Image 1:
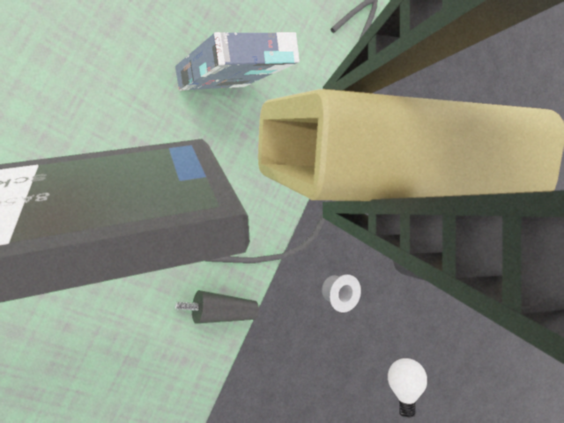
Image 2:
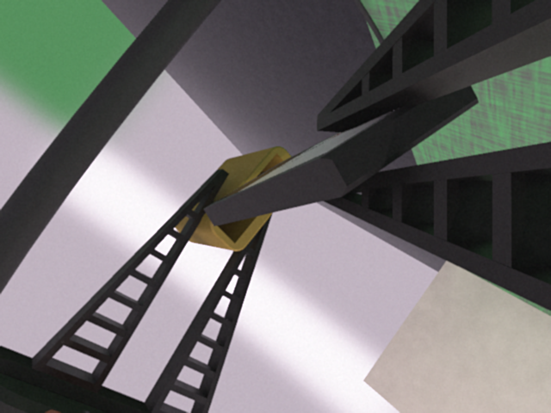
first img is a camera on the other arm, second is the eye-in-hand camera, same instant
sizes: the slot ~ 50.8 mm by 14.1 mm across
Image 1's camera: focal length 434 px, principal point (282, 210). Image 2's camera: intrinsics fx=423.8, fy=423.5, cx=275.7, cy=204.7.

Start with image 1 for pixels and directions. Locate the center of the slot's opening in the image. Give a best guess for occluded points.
(283, 145)

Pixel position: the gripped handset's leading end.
(226, 185)

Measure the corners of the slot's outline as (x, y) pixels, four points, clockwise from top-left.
(263, 119), (318, 117), (313, 185), (260, 163)

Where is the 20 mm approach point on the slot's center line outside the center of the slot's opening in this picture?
(206, 141)

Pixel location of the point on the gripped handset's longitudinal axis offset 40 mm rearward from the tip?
(44, 214)

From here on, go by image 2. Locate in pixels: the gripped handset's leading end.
(249, 192)

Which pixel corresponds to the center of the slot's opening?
(256, 197)

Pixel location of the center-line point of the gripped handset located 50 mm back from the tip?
(292, 174)

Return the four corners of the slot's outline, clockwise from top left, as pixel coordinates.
(276, 153), (293, 172), (234, 243), (215, 224)

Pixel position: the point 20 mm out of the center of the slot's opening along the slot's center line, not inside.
(276, 195)

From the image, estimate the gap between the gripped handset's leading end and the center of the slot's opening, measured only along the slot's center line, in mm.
16 mm

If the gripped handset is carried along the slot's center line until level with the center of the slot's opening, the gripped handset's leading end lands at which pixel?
(234, 193)

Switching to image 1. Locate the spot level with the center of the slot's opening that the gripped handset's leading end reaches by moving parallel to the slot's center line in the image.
(288, 187)

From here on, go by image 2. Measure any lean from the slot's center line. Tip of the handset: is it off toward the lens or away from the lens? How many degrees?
Away from the lens, 9°

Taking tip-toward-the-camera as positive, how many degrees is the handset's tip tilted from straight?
-9 degrees

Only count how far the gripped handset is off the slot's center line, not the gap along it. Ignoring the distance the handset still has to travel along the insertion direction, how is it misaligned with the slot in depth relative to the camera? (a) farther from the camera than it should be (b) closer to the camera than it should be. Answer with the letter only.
b

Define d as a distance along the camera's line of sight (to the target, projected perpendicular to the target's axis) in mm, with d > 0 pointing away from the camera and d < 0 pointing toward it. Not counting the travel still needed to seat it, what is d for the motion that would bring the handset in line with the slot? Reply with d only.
12

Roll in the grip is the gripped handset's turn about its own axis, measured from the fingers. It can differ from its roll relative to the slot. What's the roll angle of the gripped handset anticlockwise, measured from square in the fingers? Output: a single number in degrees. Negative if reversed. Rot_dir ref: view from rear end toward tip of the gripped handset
31

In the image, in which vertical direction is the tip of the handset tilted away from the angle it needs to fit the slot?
Down

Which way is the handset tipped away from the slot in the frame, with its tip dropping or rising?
dropping

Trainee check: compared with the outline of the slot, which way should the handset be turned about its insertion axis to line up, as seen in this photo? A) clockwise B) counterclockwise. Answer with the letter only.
B

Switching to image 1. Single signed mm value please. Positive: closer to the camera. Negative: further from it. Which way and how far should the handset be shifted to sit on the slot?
-7

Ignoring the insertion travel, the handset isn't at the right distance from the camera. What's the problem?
It's too close to the camera.
